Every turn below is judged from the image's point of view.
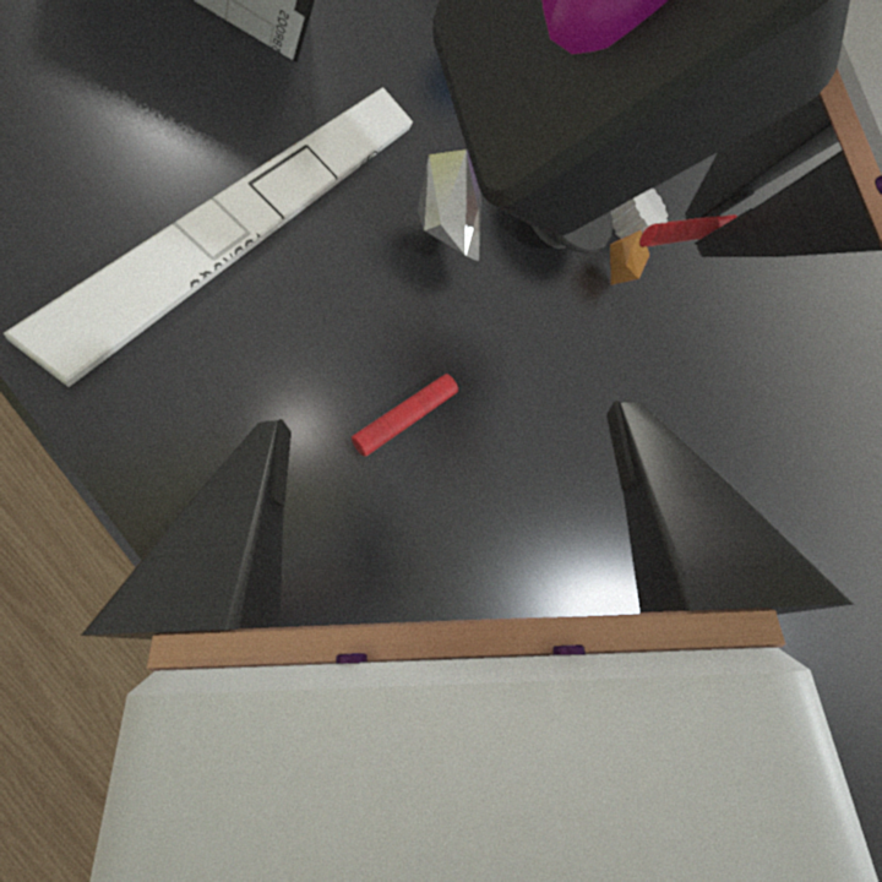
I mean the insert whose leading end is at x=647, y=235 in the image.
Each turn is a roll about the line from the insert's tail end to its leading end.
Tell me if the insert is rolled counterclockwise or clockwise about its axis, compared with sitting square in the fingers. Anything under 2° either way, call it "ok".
Counterclockwise
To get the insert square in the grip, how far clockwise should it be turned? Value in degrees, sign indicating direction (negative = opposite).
21.4
